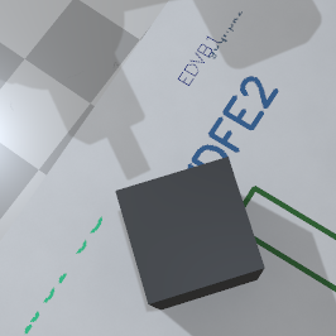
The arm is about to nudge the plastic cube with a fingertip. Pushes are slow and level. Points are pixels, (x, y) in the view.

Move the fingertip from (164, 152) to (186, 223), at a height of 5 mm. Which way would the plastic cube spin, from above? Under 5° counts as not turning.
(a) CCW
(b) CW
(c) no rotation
c
